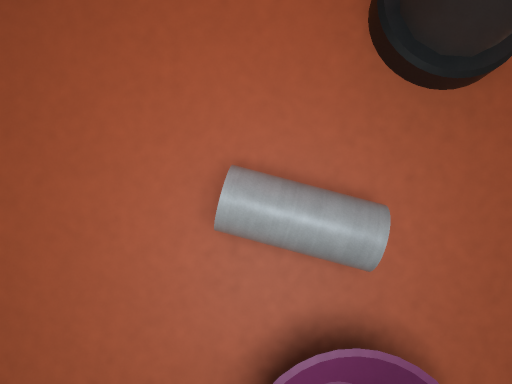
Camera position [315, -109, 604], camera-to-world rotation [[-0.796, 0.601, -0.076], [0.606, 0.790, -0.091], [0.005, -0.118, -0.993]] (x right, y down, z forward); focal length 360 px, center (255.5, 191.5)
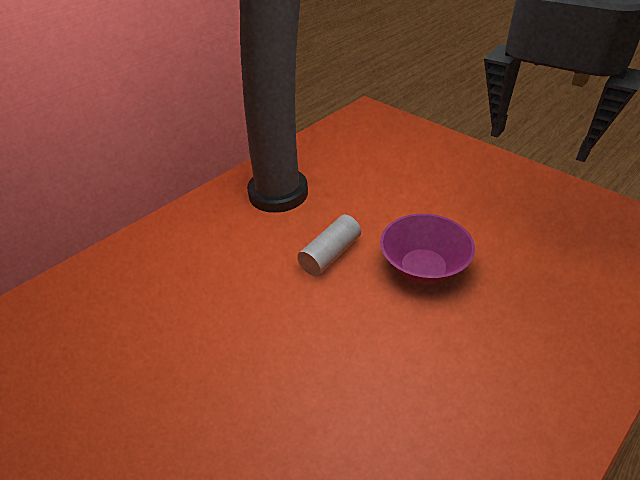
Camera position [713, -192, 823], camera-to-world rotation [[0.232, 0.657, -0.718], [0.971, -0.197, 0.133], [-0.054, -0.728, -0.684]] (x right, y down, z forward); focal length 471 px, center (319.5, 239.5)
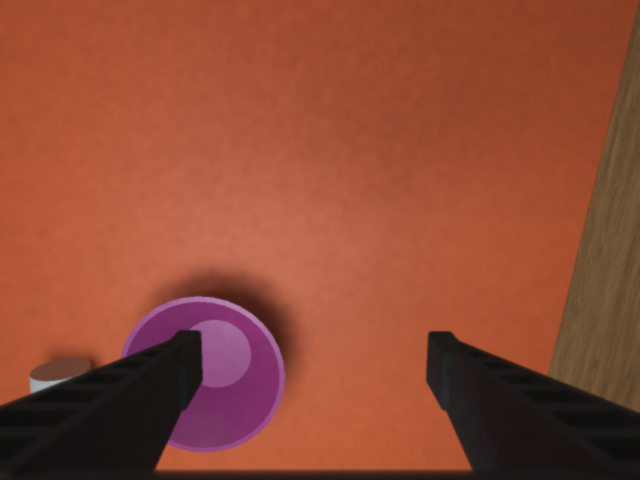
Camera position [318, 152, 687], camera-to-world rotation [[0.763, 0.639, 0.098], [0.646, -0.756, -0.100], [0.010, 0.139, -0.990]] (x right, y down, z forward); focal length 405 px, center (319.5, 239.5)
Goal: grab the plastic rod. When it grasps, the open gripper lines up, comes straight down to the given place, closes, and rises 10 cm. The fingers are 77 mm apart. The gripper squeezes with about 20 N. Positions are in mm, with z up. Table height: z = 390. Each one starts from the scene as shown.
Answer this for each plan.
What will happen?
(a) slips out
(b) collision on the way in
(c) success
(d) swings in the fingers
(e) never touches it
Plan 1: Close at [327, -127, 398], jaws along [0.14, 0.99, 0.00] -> a
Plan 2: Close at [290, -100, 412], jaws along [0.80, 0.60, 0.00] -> c
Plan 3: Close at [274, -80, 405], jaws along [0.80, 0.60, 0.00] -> c
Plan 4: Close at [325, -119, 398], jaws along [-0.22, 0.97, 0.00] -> a
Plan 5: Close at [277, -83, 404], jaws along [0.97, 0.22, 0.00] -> c
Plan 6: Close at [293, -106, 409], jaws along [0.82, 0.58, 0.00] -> c
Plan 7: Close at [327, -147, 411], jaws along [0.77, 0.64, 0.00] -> e
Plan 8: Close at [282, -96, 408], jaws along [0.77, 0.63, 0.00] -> c
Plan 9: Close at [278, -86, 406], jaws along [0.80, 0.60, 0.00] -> c
